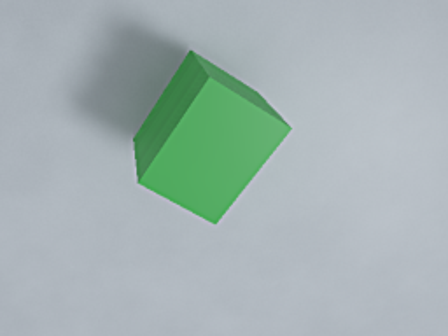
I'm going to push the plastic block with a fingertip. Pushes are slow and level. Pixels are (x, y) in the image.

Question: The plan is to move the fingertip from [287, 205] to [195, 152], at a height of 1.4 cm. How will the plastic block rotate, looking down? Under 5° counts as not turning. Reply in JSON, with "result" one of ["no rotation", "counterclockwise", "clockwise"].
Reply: {"result": "clockwise"}
